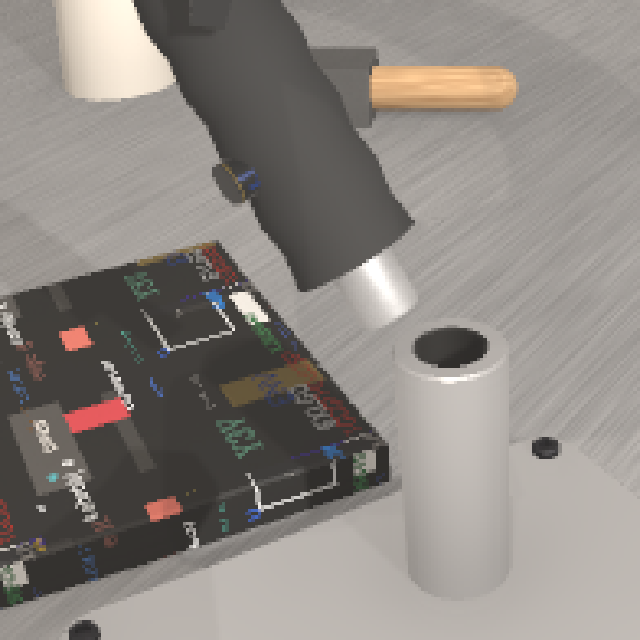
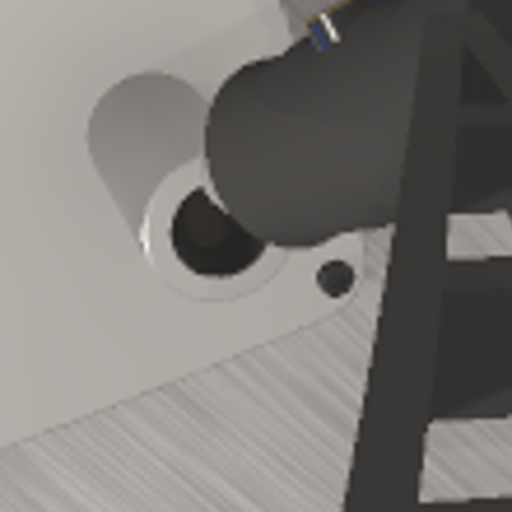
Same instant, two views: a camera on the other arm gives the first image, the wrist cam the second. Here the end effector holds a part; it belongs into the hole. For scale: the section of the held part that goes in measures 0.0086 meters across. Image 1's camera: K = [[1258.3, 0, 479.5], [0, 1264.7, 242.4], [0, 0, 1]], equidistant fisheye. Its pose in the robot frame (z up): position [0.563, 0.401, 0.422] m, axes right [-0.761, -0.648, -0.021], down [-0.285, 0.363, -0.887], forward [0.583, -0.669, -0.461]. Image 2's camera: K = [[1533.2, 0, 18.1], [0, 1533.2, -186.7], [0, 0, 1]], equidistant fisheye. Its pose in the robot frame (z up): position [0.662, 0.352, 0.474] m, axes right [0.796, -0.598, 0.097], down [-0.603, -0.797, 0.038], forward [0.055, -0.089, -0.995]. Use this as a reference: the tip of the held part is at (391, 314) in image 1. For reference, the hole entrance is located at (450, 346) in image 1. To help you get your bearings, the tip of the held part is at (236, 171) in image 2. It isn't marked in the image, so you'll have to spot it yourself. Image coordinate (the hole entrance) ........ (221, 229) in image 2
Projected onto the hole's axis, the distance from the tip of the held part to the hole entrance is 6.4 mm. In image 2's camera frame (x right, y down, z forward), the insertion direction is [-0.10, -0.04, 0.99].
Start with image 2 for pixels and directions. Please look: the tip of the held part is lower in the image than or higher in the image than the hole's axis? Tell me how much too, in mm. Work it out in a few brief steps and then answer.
Tip at (236, 171), hole at (221, 229)
Gap along the axis ≈ 6.4 mm
Pushed straight in, it lands at (221, 154)
Its miss has a component of 74.7 px toward the top of the picture
Scale that way ≈ 9.62 px/mm
Offset = 74.7 / 9.62 = 7.8 mm
=> Higher, 7.8 mm
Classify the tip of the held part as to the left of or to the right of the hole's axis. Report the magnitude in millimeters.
Left, 0.2 mm
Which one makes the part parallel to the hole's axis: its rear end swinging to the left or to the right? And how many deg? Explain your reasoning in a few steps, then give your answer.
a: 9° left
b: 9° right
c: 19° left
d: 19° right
Tip at (236, 171)
20 mm back along its center line: (360, 125)
If it were straight, that would be at (293, 235)
The difference has a component of 73.5 px to the right
At about 11.5 px/mm, that's 73.5 / 11.5 = 6.4 mm
Its rear end leans asin(6.4 / 20) = 19° that way, so its tip points to the left
=> c
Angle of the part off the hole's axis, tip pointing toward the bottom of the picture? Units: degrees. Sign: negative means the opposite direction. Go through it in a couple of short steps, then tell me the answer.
Tip at (236, 171)
20 mm back along its center line: (360, 125)
If it were straight, that would be at (293, 235)
The difference has a component of 96.0 px toward the top of the picture
At about 11.53 px/mm, that's 96.0 / 11.53 = 8.3 mm
Its rear end leans asin(8.3 / 20) = 25° that way, so its tip points toward the bottom of the picture
=> 25
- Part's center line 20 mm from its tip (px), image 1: (314, 184)
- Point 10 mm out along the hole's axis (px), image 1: (448, 282)
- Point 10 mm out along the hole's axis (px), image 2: (245, 261)
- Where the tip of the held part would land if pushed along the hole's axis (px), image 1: (394, 355)
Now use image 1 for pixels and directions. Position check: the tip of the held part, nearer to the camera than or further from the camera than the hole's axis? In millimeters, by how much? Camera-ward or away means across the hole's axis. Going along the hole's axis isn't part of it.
Nearer, 1.4 mm
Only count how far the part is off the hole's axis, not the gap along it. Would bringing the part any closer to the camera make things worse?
Yes
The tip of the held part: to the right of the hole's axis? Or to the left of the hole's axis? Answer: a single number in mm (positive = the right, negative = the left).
-7.6
